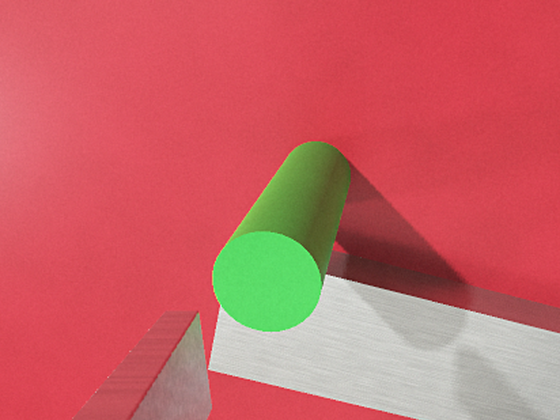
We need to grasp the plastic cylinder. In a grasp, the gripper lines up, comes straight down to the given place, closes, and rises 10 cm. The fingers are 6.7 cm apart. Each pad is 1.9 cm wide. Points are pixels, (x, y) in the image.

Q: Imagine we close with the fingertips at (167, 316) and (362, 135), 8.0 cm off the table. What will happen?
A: It's held firmly, and lifts cleanly.
